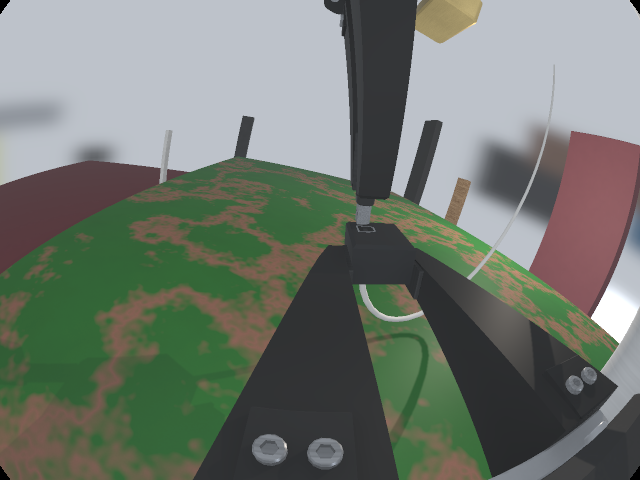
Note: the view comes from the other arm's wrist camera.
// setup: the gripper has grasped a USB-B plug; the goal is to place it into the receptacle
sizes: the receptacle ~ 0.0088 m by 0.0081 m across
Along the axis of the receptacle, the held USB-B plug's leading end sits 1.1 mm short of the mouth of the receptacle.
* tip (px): [362, 221]
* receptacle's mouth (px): [365, 228]
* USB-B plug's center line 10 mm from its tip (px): [364, 205]
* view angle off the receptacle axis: 72°
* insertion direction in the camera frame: [-0.03, 0.93, 0.37]
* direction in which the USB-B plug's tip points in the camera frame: [-0.04, 0.87, 0.50]
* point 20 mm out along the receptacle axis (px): [369, 192]
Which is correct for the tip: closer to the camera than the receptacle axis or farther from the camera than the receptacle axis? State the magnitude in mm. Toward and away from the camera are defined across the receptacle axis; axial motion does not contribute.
farther, 9.2 mm
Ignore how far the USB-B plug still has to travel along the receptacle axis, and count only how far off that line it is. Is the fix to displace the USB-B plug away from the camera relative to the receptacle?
No
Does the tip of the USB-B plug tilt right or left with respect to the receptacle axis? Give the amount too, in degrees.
left, 2°
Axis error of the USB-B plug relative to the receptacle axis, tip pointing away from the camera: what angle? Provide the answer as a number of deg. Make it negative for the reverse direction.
+8
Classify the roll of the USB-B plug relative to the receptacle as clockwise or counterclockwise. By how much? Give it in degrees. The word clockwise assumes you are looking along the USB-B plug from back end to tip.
Hard to tell from this view: somewhere between 5° clockwise and 28° counterclockwise. I'd look again from closer, or from another side.
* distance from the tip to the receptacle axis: 9.5 mm
